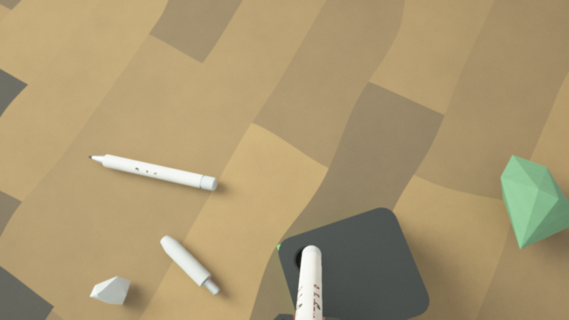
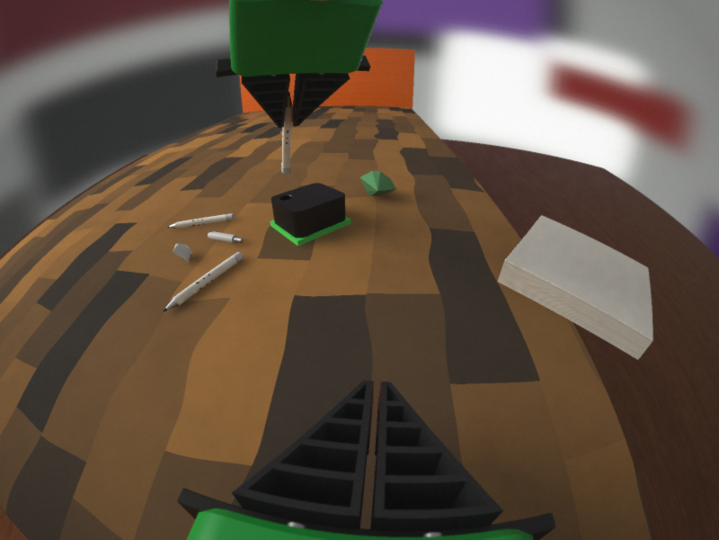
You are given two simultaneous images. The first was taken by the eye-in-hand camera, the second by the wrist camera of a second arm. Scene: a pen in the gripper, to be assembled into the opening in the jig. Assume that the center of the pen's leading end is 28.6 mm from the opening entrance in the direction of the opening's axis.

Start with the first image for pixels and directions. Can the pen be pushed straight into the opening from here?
Not yet. Swing the pen's tail end 26° toward the top of the picture, pivoting on its bottom. Move the pen 0.003 m left. Then push it straight in.
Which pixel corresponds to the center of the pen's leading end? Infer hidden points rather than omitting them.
(311, 253)
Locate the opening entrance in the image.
(307, 260)
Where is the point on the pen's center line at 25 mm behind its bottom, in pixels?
(310, 276)
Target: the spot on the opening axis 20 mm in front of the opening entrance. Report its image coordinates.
(305, 257)
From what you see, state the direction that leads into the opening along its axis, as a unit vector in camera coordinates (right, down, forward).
[0.10, 0.30, 0.95]
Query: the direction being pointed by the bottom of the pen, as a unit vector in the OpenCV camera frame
[0.08, -0.14, 0.99]
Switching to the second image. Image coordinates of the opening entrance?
(285, 197)
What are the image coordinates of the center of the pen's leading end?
(286, 172)
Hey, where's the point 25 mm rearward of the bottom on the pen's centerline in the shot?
(286, 153)
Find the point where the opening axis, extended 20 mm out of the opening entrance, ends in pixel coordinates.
(283, 180)
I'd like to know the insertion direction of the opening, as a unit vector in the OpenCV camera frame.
[0.00, 0.80, 0.60]
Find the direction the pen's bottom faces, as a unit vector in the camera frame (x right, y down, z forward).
[-0.19, 0.49, 0.85]
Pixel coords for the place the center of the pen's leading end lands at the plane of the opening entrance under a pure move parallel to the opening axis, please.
(288, 196)
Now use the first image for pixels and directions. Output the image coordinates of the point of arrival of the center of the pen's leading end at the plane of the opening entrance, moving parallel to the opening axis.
(313, 258)
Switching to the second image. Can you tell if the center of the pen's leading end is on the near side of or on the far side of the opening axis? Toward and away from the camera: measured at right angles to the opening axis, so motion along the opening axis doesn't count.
far side
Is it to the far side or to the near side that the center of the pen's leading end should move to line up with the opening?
near side
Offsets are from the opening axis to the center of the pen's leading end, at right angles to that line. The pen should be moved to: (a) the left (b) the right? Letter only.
a
